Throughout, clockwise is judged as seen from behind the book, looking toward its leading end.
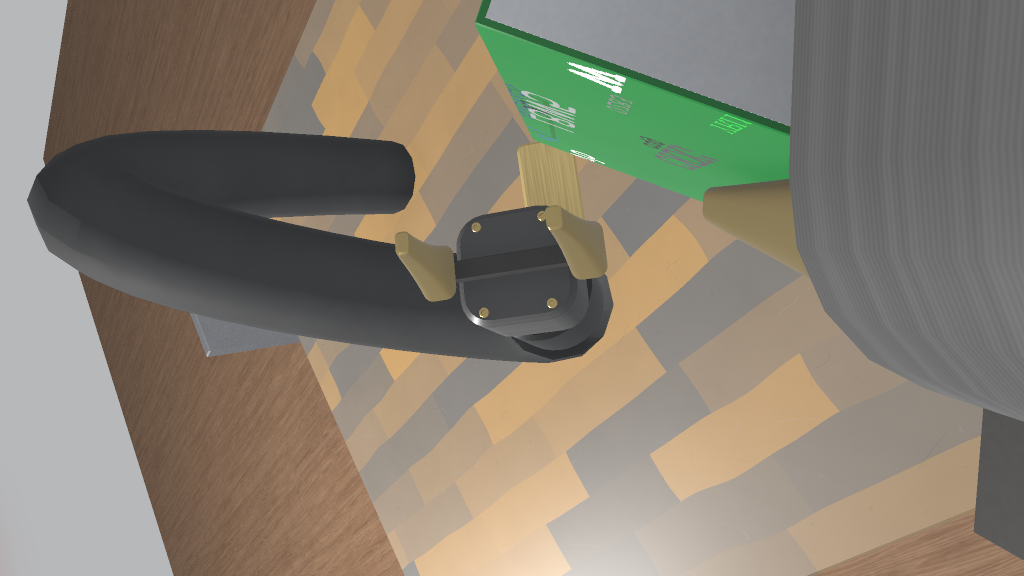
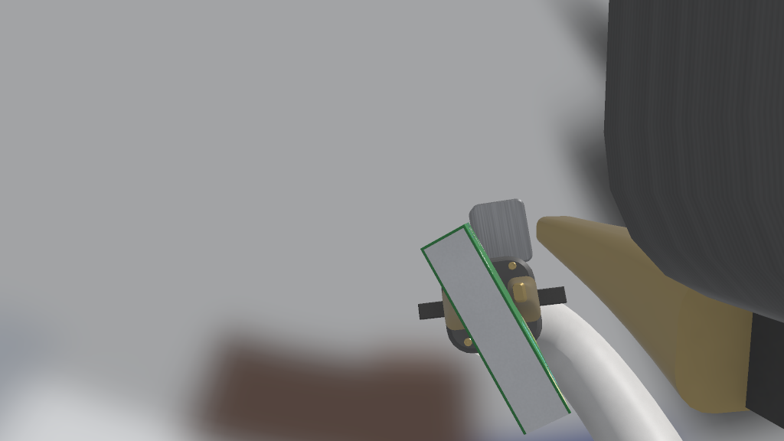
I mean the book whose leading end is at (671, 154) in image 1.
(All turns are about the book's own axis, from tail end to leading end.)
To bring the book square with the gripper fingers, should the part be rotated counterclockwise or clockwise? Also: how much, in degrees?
Counterclockwise, 21°
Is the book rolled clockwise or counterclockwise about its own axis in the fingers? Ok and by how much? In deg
Clockwise, 21°
